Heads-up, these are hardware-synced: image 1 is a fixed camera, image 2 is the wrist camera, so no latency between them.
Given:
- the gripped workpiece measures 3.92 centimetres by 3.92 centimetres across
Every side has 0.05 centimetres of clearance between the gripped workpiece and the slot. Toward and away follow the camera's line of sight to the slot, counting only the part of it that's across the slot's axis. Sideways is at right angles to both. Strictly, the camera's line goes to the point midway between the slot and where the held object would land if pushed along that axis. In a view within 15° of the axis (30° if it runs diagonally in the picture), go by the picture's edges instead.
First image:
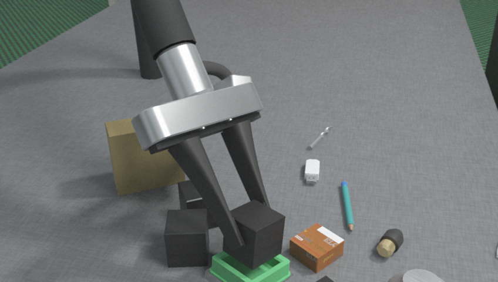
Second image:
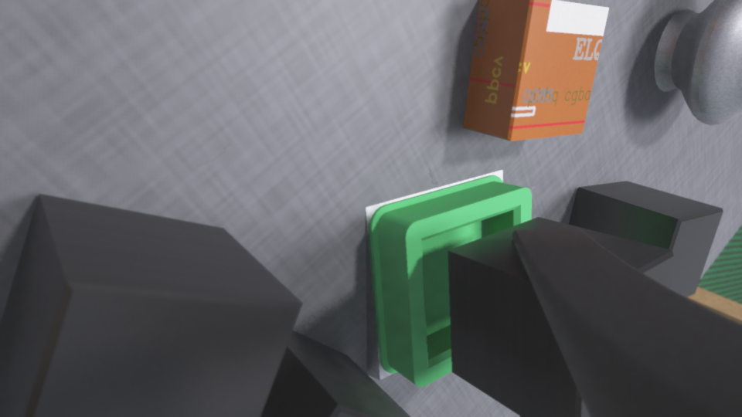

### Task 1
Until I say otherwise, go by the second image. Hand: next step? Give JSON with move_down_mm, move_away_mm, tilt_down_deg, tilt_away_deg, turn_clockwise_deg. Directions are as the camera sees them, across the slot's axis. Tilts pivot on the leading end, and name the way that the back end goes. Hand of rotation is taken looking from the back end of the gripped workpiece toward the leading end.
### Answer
{"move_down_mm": 0.2, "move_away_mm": 0.1, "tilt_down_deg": 0, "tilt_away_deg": 0, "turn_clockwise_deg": 0}
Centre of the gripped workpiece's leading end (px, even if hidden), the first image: (251, 252)
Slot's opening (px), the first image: (251, 259)
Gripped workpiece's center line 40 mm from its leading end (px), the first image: (255, 216)
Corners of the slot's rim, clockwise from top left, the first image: (221, 258), (250, 242), (280, 260), (251, 278)
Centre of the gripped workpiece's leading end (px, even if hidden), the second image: (494, 291)
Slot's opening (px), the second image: (475, 284)
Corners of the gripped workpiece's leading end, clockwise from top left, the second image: (447, 251), (533, 219), (531, 323), (451, 366)
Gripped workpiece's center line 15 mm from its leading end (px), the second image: (534, 308)
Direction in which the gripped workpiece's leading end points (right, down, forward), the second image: [-0.58, -0.20, 0.79]
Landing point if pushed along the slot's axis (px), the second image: (475, 283)
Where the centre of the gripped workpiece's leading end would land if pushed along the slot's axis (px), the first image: (251, 259)
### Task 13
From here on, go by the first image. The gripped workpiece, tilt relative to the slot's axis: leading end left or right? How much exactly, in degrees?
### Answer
0°
